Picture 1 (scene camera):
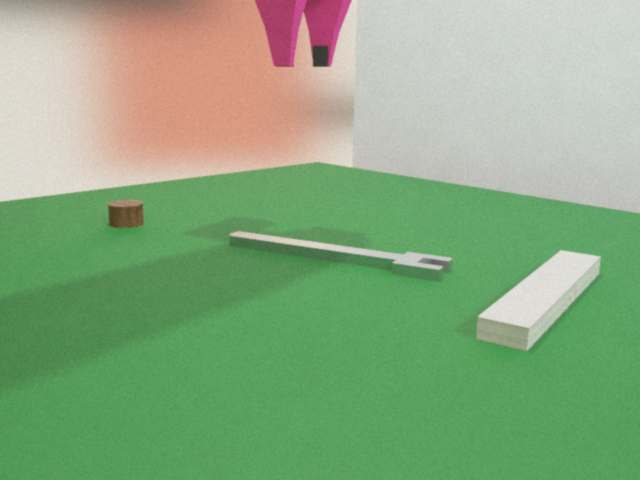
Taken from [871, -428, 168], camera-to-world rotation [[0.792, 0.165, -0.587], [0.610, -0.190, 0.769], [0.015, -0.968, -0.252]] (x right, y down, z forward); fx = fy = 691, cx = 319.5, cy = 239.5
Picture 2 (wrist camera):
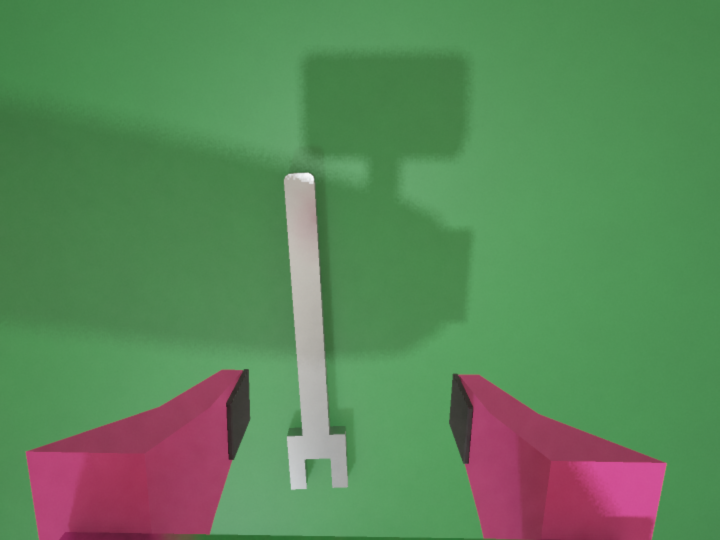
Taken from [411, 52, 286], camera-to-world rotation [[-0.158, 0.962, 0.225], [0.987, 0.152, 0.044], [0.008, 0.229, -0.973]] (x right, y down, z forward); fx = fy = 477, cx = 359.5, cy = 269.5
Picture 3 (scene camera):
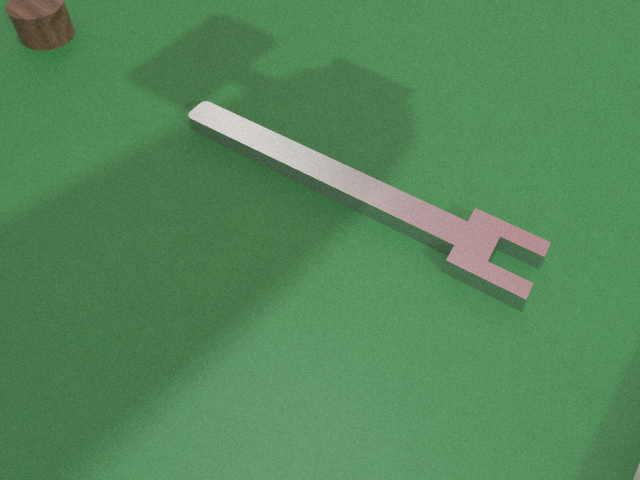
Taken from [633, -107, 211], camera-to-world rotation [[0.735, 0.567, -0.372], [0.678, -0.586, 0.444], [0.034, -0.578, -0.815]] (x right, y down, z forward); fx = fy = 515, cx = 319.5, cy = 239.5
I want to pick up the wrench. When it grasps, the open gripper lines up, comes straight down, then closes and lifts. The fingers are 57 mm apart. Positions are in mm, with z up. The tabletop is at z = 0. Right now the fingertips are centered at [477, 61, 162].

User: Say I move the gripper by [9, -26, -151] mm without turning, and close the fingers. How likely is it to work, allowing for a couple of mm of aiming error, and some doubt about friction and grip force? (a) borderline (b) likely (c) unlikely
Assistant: a
